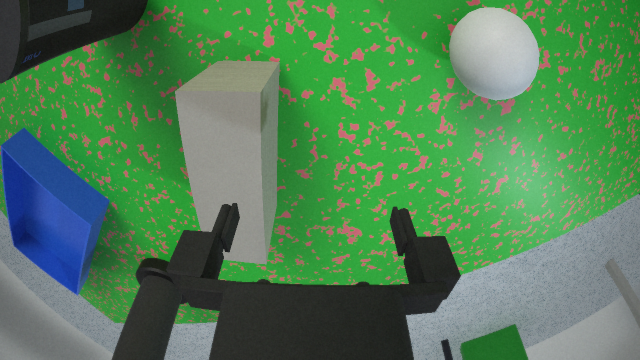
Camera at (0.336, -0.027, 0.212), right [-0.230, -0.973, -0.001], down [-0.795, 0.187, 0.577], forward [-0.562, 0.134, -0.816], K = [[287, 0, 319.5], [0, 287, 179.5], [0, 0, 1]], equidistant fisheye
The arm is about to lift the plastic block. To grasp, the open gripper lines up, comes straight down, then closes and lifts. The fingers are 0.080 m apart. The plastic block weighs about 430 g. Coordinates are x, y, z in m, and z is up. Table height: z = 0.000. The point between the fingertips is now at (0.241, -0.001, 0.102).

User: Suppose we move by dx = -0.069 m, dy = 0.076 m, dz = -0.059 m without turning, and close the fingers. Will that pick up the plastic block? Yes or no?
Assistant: No

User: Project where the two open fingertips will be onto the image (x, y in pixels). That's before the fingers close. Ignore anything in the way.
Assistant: (209, 235) and (296, 240)

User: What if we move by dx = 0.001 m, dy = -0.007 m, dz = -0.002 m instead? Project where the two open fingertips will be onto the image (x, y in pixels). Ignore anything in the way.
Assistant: (249, 203) and (401, 206)

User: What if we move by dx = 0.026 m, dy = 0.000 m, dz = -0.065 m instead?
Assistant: (247, 116) and (367, 119)
